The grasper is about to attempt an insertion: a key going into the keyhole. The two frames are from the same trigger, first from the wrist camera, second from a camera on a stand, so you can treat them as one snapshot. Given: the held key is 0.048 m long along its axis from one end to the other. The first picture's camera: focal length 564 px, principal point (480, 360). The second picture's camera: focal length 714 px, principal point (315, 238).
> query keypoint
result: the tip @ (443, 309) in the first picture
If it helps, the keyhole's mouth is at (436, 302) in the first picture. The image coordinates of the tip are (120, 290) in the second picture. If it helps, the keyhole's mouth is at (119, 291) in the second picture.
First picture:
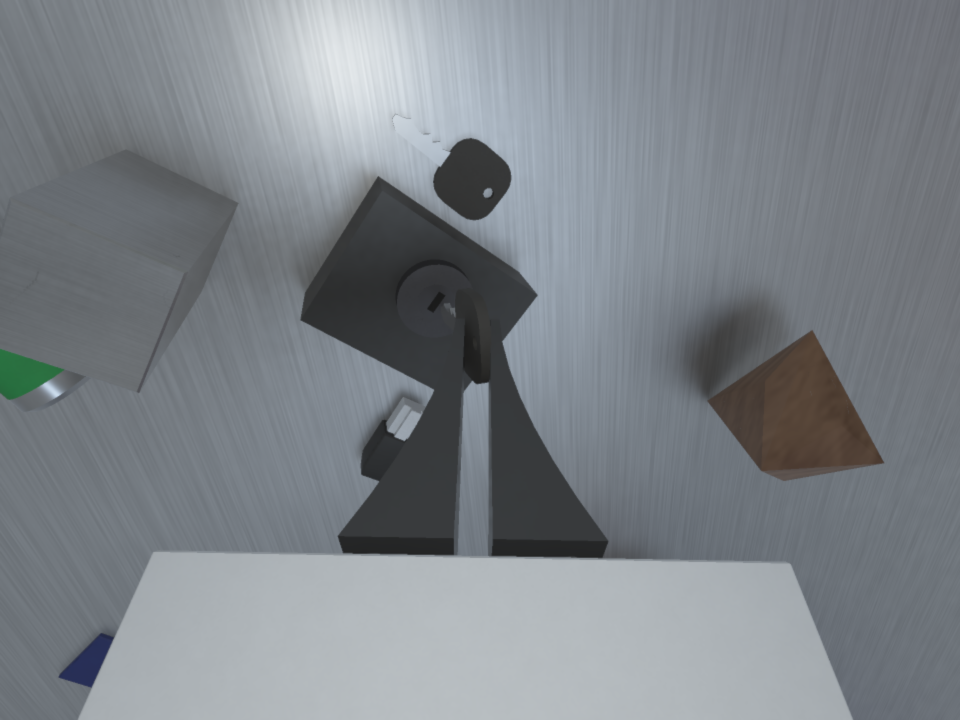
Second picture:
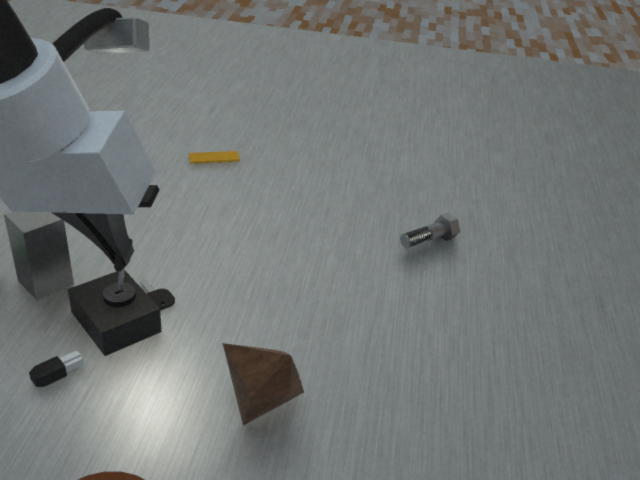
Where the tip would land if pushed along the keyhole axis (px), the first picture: (442, 305)
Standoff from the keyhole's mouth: 3 mm
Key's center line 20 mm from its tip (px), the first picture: (458, 322)
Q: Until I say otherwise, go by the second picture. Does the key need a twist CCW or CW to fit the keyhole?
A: It needs a 37.2° twist CW.
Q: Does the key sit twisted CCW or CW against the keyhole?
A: It sits twisted 37.2° CCW.
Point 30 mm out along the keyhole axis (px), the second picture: (115, 263)
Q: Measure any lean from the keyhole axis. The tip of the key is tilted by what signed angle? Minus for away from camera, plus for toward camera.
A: +5.6°
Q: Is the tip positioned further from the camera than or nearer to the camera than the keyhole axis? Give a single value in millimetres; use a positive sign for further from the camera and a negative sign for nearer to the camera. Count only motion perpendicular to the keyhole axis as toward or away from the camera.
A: -2
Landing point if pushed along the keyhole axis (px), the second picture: (120, 293)
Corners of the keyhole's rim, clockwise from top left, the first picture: (439, 291), (445, 295), (433, 312), (426, 308)
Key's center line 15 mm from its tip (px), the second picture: (121, 275)
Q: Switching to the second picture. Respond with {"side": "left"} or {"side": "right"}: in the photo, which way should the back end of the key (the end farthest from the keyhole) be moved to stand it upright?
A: {"side": "left"}
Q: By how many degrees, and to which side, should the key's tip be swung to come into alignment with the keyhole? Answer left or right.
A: 9.5 degrees, right
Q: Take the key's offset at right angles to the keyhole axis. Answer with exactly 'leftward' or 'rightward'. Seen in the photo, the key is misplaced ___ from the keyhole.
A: rightward
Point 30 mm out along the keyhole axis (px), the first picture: (450, 339)
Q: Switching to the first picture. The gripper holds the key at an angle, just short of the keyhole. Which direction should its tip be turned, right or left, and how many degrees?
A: Right, 7.9 degrees
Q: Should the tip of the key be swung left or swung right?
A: It should be swung right.
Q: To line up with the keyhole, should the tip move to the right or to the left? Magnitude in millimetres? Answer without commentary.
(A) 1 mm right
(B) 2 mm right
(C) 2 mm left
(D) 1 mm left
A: C
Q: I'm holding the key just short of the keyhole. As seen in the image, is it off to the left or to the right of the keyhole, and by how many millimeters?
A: To the right, 2 mm
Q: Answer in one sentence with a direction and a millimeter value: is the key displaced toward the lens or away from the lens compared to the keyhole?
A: It is displaced 2 mm away from the lens.
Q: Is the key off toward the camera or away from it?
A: away
